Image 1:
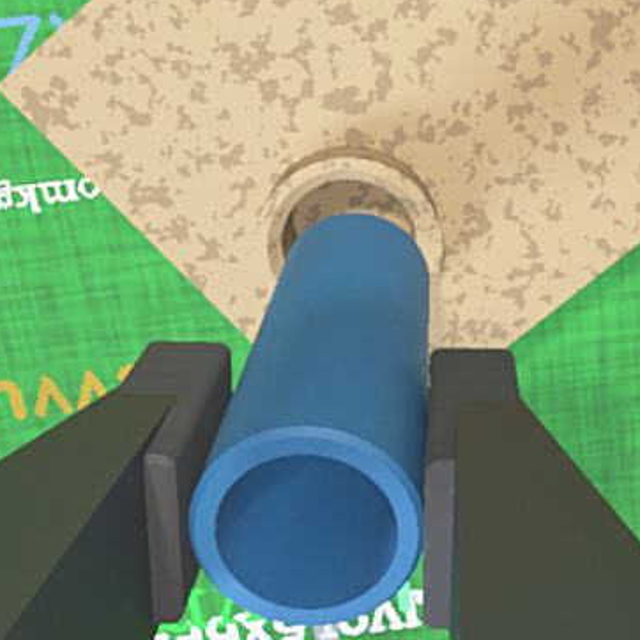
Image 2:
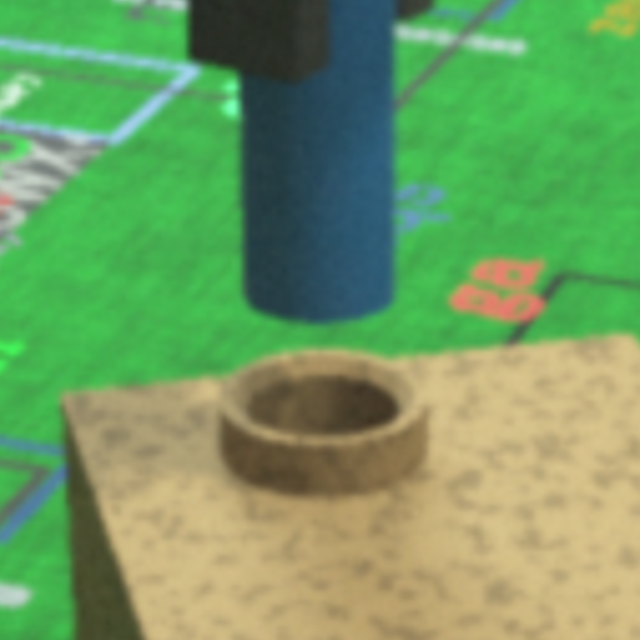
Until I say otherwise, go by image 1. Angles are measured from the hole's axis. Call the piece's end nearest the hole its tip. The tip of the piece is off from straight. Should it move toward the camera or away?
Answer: away
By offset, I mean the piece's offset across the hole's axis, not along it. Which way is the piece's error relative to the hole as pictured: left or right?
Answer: Right
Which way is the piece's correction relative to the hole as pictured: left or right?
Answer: Left
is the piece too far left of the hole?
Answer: no
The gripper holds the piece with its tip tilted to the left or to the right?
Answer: The tip is tilted to the right.
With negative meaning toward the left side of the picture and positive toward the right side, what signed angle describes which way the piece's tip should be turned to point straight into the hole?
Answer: -2°
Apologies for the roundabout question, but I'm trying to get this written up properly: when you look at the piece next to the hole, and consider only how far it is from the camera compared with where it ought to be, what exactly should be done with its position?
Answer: Move it farther from the camera
